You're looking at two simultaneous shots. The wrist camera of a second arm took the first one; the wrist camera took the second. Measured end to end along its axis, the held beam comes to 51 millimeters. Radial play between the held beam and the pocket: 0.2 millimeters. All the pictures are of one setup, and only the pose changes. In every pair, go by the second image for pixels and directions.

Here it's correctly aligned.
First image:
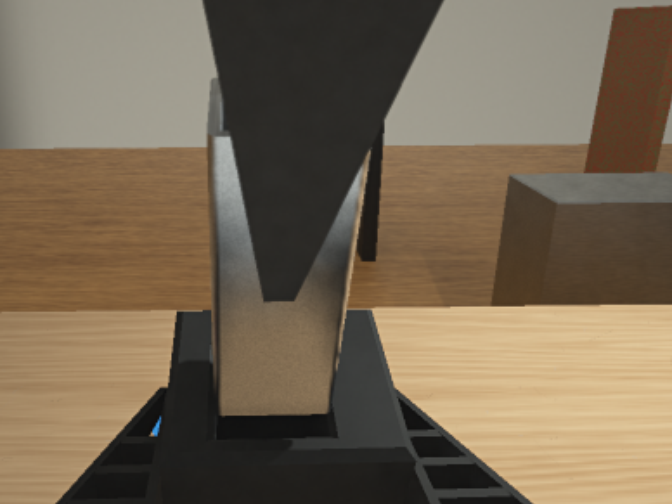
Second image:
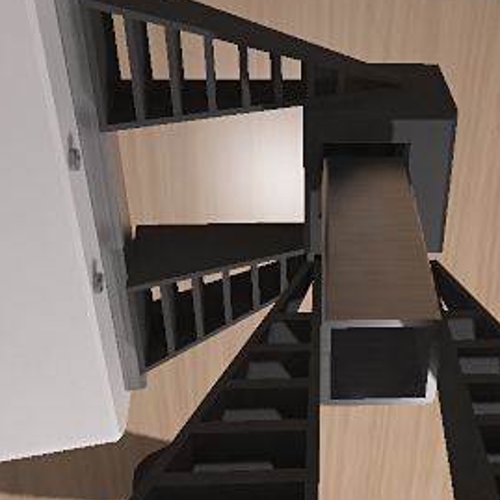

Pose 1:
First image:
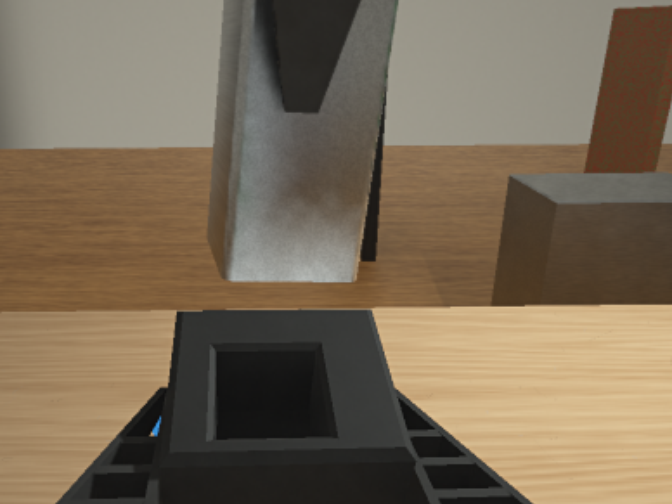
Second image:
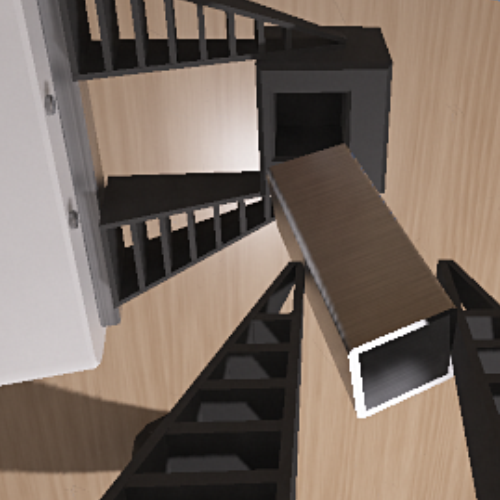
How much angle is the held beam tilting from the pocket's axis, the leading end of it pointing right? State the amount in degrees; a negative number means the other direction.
-17.3
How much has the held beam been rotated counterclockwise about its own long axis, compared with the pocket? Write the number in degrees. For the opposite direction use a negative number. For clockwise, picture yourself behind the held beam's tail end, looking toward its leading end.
8.0
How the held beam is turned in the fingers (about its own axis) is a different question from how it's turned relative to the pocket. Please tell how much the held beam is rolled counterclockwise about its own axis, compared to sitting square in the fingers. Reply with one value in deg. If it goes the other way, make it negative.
7.1
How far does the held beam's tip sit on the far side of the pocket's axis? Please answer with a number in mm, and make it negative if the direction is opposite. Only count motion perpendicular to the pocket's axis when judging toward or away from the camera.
0.0

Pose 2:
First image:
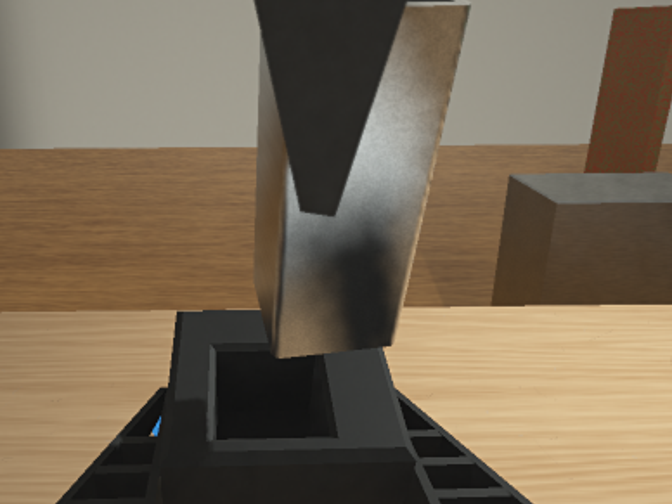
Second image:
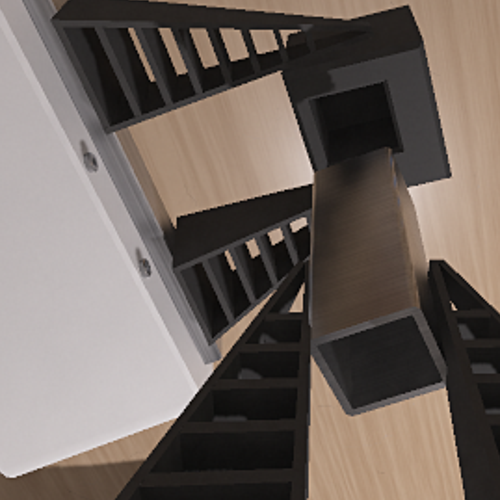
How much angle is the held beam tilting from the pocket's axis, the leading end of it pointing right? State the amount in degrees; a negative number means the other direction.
0.0
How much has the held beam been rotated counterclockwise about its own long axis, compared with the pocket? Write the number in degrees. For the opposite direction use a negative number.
7.1
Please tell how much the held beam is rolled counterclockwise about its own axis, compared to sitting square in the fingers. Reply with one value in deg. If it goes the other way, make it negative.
22.7
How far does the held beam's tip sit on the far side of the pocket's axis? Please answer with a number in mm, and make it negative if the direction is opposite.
7.7

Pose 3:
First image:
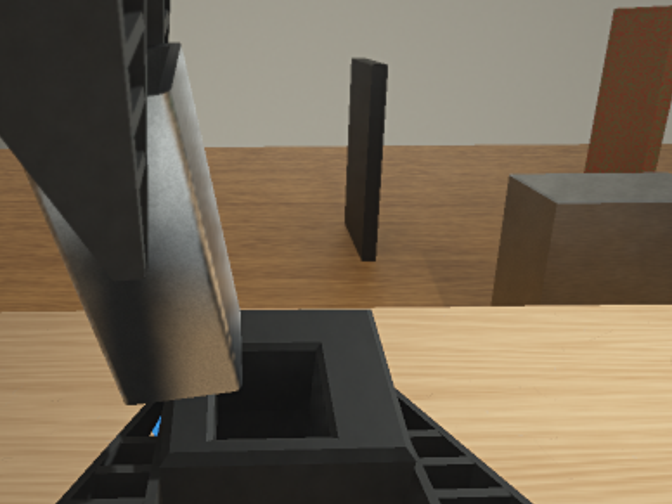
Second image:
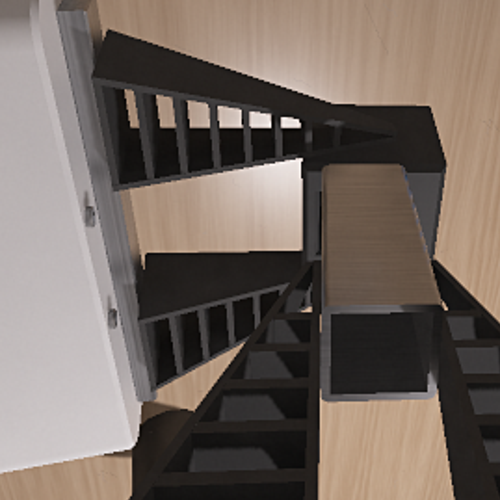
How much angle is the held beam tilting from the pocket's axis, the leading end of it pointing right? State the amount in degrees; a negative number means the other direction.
-1.1
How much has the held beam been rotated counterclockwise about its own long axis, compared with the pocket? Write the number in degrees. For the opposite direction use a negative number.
0.5
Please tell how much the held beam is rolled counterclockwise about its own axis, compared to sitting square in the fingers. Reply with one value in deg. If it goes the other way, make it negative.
0.0
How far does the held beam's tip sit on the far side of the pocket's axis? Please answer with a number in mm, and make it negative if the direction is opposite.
-15.0

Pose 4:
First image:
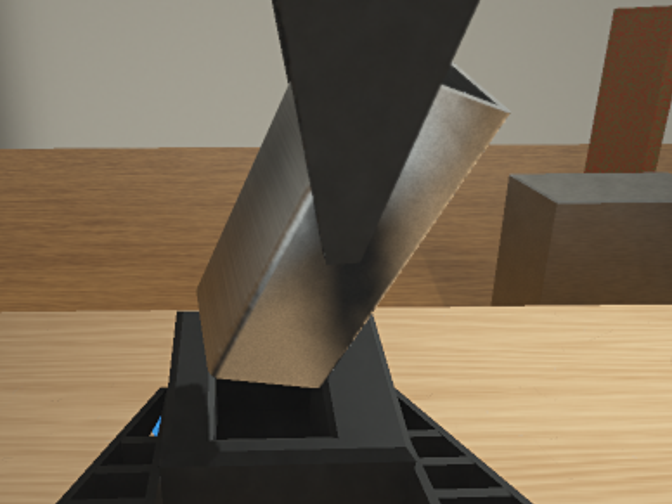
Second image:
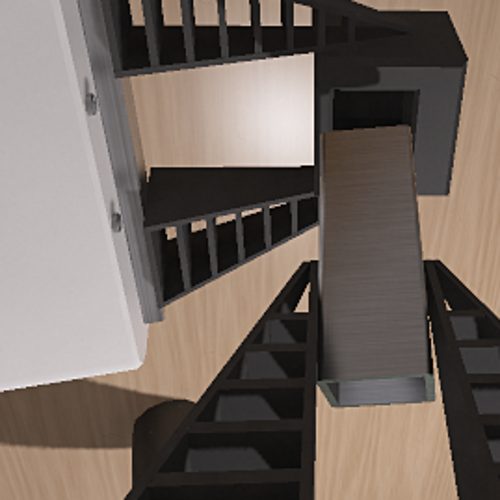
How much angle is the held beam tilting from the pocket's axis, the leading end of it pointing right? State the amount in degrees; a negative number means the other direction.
2.8
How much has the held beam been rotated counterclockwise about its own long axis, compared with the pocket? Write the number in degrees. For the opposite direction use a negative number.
9.2
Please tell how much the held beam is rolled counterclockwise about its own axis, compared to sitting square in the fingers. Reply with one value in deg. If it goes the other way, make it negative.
9.3
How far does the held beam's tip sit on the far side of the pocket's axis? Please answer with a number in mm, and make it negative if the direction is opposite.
-2.9
